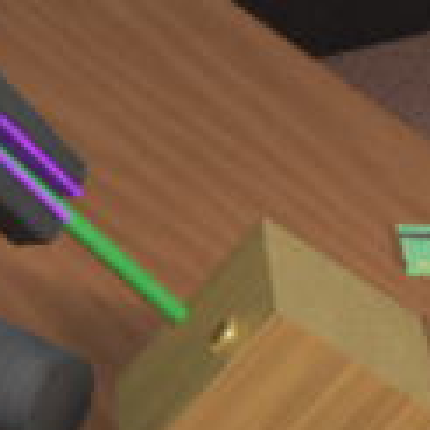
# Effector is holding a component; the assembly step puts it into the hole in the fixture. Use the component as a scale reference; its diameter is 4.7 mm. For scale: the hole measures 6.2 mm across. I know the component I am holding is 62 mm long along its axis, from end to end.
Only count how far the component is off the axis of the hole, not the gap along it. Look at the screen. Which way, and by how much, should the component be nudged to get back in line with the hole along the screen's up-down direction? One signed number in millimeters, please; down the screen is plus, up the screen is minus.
-1.8 mm
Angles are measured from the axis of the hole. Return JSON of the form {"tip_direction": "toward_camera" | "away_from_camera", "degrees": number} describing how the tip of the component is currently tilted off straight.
{"tip_direction": "away_from_camera", "degrees": 9}
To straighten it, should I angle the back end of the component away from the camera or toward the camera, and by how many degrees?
Away from the camera, 9 degrees
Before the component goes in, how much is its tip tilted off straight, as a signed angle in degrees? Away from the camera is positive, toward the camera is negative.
+9°
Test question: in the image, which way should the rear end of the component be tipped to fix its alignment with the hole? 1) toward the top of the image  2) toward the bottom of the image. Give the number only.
2
